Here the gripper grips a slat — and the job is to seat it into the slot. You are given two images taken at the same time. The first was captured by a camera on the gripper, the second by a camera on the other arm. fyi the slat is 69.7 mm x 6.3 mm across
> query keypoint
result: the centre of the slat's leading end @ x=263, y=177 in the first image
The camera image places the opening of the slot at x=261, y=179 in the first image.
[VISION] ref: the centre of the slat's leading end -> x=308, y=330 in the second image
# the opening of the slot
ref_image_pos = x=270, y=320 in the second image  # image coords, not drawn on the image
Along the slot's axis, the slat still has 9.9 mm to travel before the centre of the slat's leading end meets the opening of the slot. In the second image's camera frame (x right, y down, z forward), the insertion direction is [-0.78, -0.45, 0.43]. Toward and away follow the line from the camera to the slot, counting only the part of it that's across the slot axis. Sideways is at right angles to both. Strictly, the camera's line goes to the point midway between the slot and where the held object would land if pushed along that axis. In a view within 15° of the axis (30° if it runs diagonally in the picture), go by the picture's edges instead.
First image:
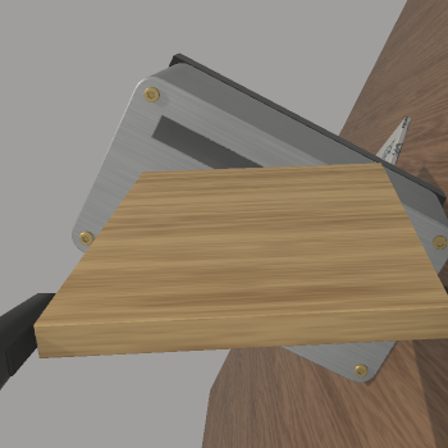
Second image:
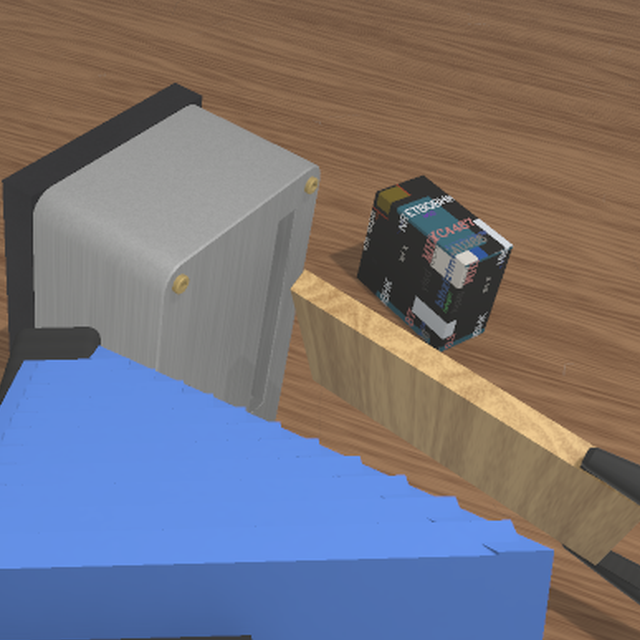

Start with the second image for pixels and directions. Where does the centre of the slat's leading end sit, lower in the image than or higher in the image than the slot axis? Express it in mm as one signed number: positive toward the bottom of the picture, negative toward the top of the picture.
-2.8
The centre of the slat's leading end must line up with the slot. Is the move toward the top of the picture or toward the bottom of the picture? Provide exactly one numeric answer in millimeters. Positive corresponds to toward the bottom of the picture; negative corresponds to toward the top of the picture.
2.8
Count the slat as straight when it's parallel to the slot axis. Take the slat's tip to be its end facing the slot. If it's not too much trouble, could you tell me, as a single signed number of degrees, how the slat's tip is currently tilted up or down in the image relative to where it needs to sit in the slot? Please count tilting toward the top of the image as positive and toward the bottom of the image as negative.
+2.5°
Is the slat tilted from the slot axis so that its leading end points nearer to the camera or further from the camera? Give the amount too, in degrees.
nearer, 4.0°
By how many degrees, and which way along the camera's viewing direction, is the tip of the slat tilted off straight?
4.0° toward the camera
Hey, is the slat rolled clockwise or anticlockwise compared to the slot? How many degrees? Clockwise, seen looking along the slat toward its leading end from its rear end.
anticlockwise, 29.1°
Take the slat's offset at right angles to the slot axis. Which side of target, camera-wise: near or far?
Far.
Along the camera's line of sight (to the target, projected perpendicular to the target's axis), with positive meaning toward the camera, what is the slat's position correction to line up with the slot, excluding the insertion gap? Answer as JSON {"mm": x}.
{"mm": 2.7}
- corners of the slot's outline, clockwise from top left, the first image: x=161, y=115, x=368, y=220, x=356, y=241, x=151, y=137
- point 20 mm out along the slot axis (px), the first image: x=253, y=198
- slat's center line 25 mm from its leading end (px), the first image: x=260, y=204
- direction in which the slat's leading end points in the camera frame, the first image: [-0.06, -0.30, 0.95]
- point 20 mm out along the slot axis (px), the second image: x=332, y=355
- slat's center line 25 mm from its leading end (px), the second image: x=387, y=380
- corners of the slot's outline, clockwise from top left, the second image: x=279, y=222, x=296, y=208, x=263, y=402, x=247, y=417
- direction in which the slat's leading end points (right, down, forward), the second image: [-0.79, -0.50, 0.37]
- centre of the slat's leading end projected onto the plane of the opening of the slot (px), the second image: x=278, y=312
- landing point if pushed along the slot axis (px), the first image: x=267, y=168
